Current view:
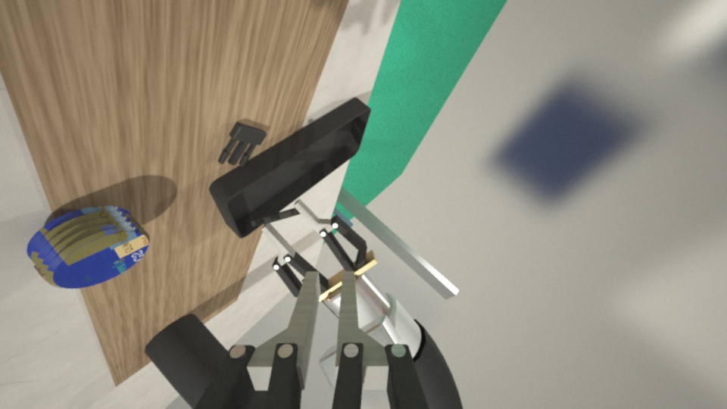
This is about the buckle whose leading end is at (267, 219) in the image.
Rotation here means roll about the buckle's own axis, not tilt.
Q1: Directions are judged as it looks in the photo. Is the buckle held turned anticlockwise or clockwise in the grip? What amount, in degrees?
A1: clockwise, 19°

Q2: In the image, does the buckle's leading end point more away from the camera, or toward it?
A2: toward
